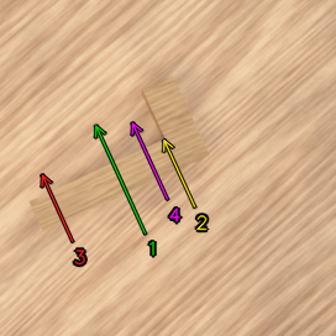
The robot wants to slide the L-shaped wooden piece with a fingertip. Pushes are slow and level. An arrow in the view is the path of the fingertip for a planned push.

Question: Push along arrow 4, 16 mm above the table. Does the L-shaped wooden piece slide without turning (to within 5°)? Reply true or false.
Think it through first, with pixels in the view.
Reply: The push goes from [167, 199] to [132, 123].
In the view, it goes mostly up.
The center of mass is at [130, 162].
The push's line passes right of the center of mass.
Pushing up, right of the center of mass, turns it counterclockwise.
Answer: false
